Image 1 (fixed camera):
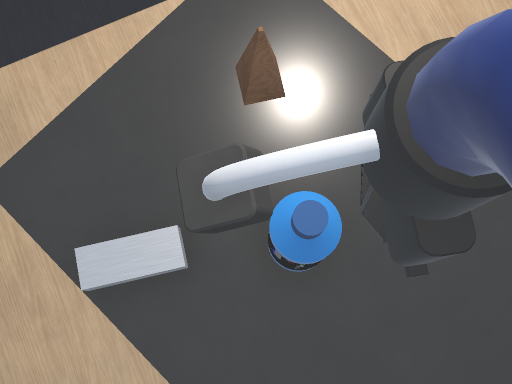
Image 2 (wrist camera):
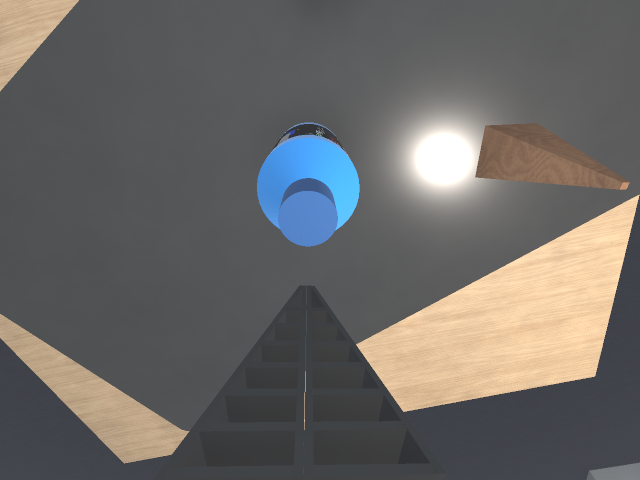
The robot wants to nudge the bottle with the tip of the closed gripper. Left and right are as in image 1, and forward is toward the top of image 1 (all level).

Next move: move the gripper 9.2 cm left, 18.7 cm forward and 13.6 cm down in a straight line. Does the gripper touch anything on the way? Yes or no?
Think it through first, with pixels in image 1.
Path of the gripper's tip: [367, 210] to [252, 64]
Height above the table: 14.5 cm to 0.9 cm
After 18.9 cm, a finger hits the pyramid at [258, 31].
Answer: Yes
